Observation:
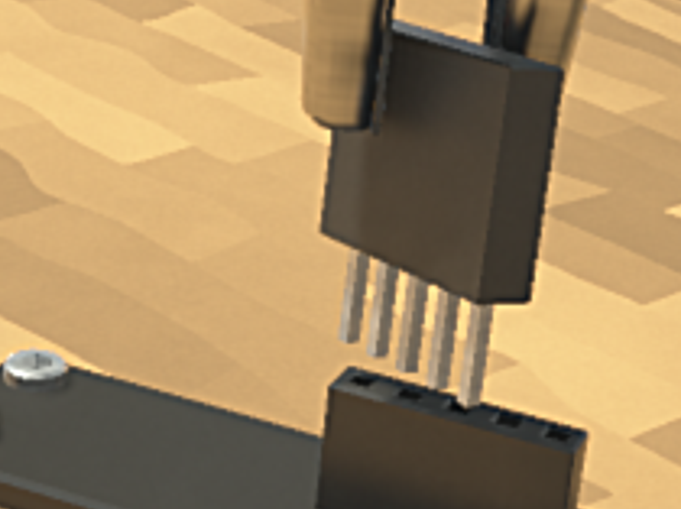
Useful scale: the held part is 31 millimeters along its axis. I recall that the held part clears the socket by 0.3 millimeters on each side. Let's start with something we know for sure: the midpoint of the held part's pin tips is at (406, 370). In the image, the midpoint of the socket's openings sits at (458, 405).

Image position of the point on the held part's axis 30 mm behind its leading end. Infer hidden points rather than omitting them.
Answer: (448, 56)
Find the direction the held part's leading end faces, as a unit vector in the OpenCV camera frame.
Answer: [-0.14, 0.97, 0.20]
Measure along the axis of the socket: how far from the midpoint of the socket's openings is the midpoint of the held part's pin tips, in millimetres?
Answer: 5 mm
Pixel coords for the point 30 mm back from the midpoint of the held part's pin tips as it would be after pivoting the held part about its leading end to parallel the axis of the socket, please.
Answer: (443, 70)
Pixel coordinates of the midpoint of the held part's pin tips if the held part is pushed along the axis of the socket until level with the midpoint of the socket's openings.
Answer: (400, 417)
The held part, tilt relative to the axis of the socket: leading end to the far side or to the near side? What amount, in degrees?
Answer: near side, 11°
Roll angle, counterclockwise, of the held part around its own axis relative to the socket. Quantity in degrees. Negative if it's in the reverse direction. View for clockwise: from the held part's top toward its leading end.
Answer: -36
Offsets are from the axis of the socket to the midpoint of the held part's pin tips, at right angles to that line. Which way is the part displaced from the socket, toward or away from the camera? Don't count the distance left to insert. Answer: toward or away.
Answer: toward
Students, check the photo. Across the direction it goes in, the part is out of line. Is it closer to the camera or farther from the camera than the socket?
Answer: Closer
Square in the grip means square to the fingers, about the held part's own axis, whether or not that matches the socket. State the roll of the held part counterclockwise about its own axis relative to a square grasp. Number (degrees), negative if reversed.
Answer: 26
